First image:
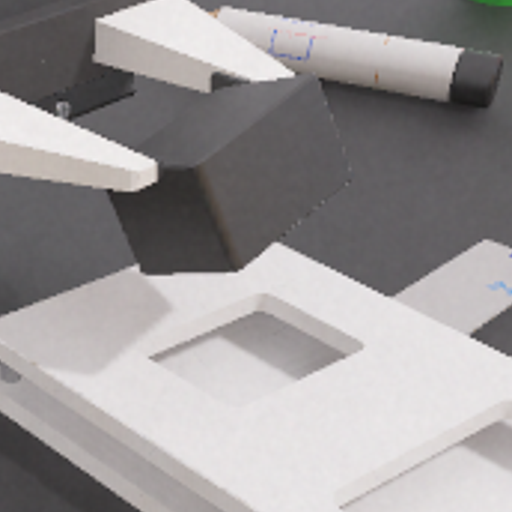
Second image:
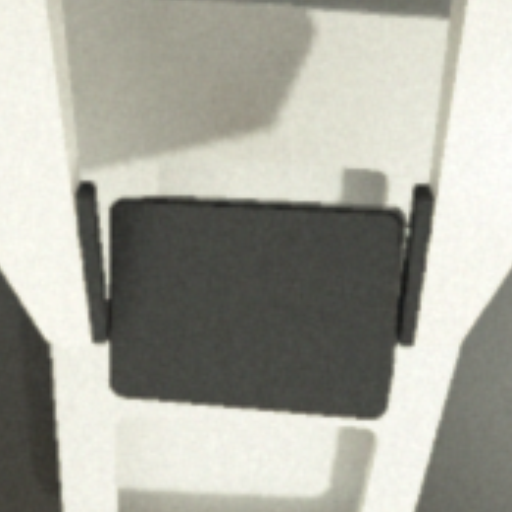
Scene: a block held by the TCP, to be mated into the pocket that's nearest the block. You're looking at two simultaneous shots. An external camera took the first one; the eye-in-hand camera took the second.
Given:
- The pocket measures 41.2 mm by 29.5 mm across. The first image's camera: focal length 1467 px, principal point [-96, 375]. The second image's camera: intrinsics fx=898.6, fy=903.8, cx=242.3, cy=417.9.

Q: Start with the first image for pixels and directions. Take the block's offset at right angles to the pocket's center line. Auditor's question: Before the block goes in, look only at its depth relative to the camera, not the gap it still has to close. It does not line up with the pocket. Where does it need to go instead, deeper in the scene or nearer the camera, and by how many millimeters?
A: Nearer the camera, 3 mm
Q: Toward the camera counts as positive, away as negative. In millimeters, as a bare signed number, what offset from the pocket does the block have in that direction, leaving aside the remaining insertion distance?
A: -3
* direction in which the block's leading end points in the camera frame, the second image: [0.19, -0.25, 0.95]
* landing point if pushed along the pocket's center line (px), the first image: [231, 336]
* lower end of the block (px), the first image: [247, 227]
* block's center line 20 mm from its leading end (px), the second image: [251, 306]
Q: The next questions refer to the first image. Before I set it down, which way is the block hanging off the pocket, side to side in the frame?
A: Left
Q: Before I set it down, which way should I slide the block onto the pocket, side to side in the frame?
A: Right
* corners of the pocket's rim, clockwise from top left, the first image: [129, 346], [263, 290], [370, 346], [234, 410]
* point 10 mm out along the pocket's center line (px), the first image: [256, 304]
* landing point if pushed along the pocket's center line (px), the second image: [269, 214]
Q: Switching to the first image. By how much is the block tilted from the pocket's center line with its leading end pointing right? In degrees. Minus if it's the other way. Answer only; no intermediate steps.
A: +27.4
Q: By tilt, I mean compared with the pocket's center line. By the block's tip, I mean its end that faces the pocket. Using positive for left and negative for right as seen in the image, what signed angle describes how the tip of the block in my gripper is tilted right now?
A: -27.4°
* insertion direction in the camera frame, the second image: [-0.01, -0.64, 0.77]
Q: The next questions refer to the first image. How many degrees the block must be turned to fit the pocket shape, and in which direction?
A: 4.3° clockwise
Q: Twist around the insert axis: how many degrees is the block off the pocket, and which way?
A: 4.3°, counterclockwise
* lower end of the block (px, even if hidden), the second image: [274, 290]
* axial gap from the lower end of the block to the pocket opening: 2.6 cm
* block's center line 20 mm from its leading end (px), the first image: [212, 137]
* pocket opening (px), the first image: [250, 346]
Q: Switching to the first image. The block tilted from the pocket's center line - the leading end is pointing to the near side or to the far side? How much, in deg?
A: near side, 4.1°
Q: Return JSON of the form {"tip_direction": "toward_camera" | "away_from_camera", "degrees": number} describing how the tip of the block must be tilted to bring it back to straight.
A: {"tip_direction": "away_from_camera", "degrees": 4.1}
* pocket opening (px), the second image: [267, 239]
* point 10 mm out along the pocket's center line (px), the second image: [269, 267]
